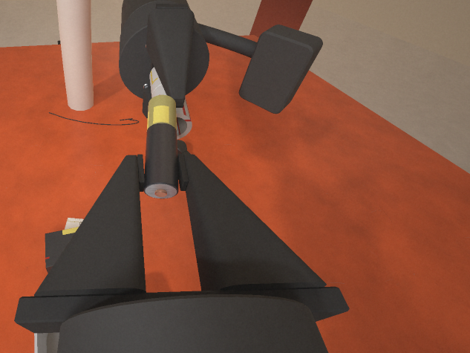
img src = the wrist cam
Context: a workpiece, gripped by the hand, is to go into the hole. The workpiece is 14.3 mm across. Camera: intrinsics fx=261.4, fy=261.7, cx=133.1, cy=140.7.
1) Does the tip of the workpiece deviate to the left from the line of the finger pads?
no
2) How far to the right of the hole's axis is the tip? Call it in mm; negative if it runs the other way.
-4.1
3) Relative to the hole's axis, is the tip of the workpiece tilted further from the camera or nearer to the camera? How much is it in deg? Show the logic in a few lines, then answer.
Tip at (162, 104)
50 mm back along its center line: (160, 191)
If it were straight, that would be at (173, 185)
The difference has a component of 5.4 px further from the camera
At about 1.38 px/mm, that's 5.4 / 1.38 = 3.9 mm
Its rear end leans asin(3.9 / 50) = 4° that way, so its tip points nearer to the camera
Answer: nearer, 4°
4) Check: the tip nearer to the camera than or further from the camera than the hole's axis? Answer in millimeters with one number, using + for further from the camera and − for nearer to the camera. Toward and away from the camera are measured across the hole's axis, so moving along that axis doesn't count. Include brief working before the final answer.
Tip at (162, 104), hole at (173, 127)
Gap along the axis ≈ 1.3 mm
Pushed straight in, it lands at (161, 103)
Its miss has a component of 25.9 px nearer to the camera
Scale that way ≈ 1.35 px/mm
Offset = 25.9 / 1.35 = 19.2 mm
Answer: -19.2
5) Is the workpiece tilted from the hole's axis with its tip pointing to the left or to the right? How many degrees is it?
right, 7°
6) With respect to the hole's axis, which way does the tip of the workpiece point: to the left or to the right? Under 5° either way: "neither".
right
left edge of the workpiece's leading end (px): (148, 105)
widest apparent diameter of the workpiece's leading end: 27 px
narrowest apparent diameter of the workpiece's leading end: 20 px
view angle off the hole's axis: 45°
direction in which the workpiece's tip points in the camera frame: [0.08, -0.79, 0.60]
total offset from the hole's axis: 19.6 mm
